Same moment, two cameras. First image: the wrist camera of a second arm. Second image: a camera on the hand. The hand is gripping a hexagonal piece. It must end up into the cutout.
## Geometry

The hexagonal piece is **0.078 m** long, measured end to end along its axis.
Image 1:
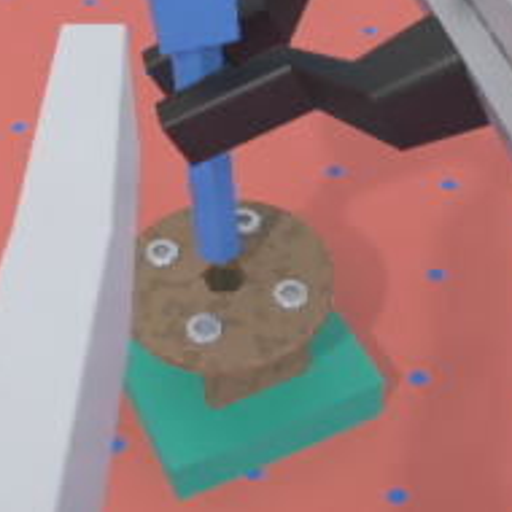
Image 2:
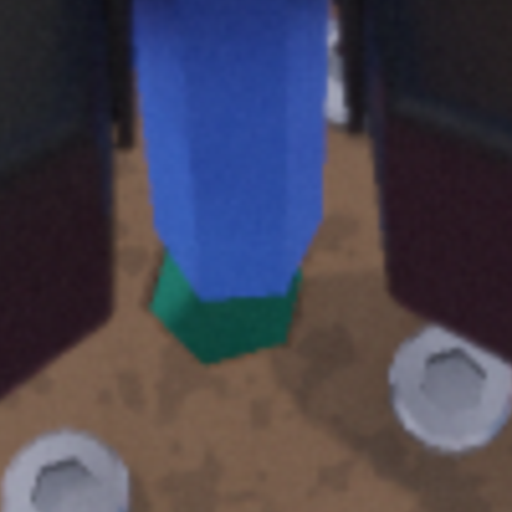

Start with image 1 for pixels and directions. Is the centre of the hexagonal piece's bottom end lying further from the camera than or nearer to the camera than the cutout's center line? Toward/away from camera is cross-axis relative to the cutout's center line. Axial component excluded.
Further
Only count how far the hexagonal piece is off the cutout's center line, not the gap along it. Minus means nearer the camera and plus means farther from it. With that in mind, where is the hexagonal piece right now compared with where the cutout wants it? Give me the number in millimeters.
+0.8 mm
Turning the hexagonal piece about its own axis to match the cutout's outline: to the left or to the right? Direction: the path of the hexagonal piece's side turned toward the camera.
Right
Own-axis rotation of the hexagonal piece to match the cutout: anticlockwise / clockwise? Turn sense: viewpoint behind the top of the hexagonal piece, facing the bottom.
Anticlockwise
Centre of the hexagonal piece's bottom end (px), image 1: (218, 247)
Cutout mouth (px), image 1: (225, 275)
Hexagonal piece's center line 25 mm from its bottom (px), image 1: (207, 156)
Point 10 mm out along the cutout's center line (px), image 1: (221, 243)
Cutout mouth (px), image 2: (226, 282)
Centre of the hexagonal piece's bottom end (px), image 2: (238, 224)
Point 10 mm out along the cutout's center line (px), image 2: (221, 226)
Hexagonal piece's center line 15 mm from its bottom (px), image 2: (234, 126)
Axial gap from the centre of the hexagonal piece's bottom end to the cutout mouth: 8.1 mm
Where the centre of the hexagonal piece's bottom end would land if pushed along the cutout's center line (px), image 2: (241, 270)
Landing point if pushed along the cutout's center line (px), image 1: (221, 273)
